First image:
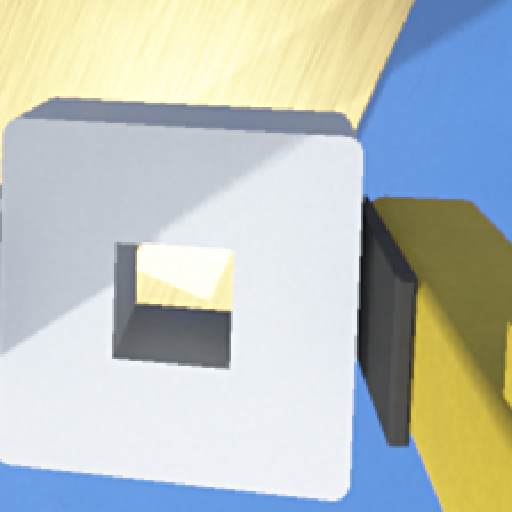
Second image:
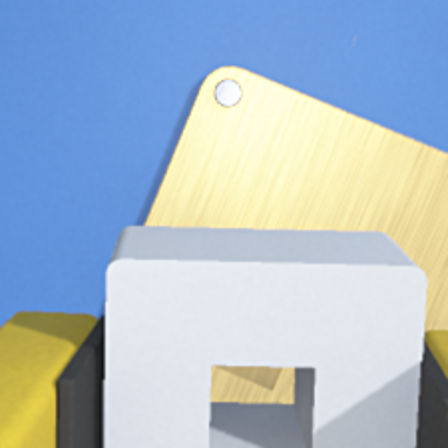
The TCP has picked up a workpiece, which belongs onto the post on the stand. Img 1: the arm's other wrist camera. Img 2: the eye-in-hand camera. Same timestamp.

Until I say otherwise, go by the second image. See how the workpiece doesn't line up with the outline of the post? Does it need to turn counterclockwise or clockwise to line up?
clockwise

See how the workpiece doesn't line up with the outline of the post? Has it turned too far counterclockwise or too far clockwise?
counterclockwise

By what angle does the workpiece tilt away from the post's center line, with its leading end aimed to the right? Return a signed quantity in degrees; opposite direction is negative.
-4.2

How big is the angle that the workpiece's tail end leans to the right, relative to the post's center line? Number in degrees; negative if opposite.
4.2

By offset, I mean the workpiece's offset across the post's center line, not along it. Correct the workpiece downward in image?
No

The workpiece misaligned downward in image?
Yes

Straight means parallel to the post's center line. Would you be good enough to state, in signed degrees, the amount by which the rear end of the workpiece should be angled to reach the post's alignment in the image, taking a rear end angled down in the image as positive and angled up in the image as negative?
-4.4°

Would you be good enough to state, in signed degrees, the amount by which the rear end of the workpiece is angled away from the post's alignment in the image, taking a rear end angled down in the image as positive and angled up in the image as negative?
+4.4°
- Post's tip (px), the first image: (186, 247)
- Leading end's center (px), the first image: (188, 256)
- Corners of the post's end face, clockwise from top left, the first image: (164, 193), (242, 226), (209, 300), (132, 267)
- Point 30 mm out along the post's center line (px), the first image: (181, 348)
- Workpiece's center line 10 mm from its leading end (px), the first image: (180, 280)
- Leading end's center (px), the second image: (250, 360)
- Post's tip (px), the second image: (253, 343)
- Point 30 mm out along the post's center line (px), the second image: (252, 411)
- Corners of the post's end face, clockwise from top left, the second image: (233, 295), (301, 324), (272, 391), (205, 362)
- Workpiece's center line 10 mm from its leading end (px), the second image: (256, 387)
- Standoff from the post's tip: 5.8 mm
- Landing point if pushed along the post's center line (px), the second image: (250, 349)
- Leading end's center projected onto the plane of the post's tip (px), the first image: (189, 240)
